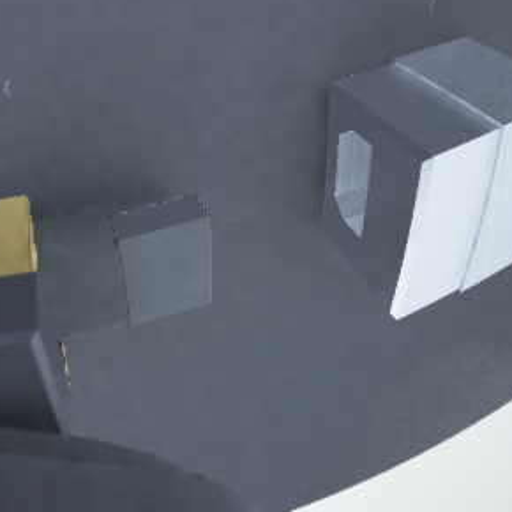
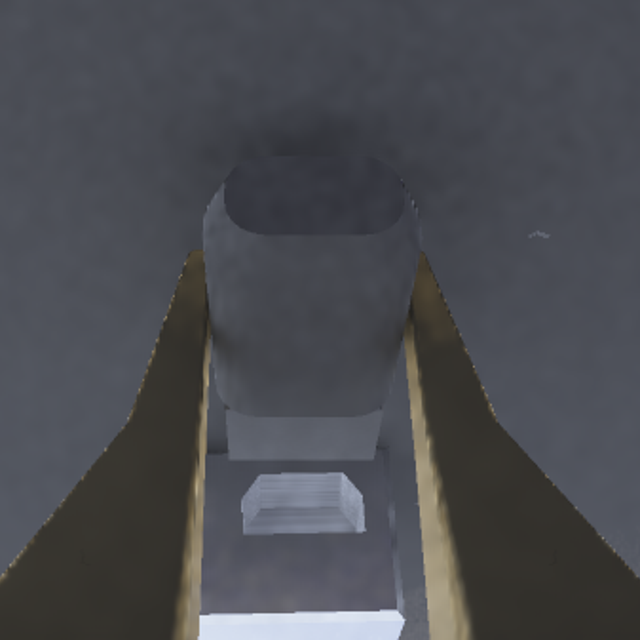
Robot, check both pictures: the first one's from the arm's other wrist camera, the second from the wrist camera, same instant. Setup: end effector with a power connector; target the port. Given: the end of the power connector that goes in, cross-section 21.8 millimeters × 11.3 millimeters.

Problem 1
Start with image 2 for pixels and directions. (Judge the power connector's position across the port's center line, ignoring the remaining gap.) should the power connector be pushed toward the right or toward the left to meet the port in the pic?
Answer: toward the right
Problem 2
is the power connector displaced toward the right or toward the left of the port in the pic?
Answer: toward the left
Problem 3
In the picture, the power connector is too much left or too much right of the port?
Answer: Too much left
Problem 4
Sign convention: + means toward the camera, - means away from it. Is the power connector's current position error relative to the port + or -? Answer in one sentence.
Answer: The error is +.
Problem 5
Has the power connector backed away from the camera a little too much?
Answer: No
